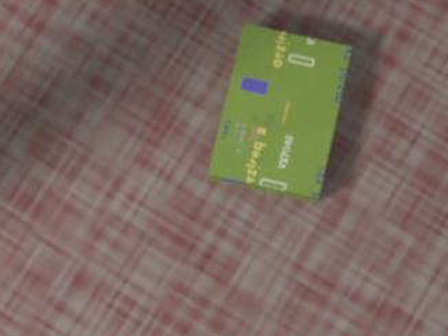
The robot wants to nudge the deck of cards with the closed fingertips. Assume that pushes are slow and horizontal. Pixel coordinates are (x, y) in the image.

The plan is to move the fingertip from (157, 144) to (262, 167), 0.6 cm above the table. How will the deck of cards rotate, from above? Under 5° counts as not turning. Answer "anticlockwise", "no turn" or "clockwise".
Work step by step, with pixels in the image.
In the image, it goes mostly right.
The center of mass is at (281, 112).
The push's line passes below the center of mass.
Pushing right, below the center of mass, turns it counterclockwise.
Answer: anticlockwise
